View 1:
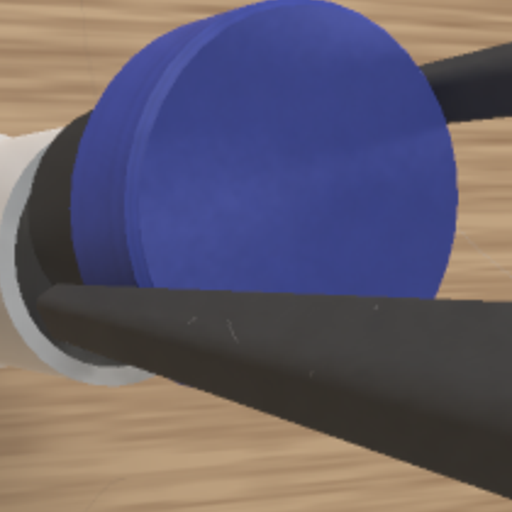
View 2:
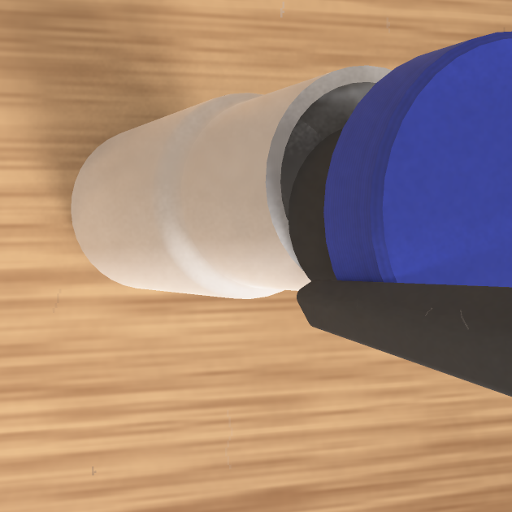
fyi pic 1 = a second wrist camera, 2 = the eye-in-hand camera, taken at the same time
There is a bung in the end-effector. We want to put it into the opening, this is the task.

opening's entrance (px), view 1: [117, 253]
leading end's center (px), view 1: [124, 212]
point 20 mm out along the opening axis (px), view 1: [218, 254]
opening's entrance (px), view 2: [368, 181]
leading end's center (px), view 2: [370, 216]
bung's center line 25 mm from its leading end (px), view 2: [486, 209]
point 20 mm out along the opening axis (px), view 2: [456, 170]
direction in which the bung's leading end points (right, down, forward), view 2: [-0.29, -0.06, 0.96]
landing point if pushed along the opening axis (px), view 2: [366, 216]
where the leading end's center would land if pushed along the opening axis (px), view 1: [119, 213]
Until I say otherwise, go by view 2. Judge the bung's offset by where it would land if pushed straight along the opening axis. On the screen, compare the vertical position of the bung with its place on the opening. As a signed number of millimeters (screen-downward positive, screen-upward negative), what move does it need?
-5 mm
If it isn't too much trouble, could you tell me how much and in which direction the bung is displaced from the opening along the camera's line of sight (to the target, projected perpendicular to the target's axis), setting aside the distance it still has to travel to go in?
1 mm toward the camera
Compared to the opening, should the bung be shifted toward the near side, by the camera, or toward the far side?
Toward the far side, 1 mm.
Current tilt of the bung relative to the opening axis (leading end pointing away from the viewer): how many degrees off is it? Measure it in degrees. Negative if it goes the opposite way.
0.3
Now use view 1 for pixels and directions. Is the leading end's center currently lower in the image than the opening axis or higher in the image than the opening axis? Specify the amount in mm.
higher, 5 mm
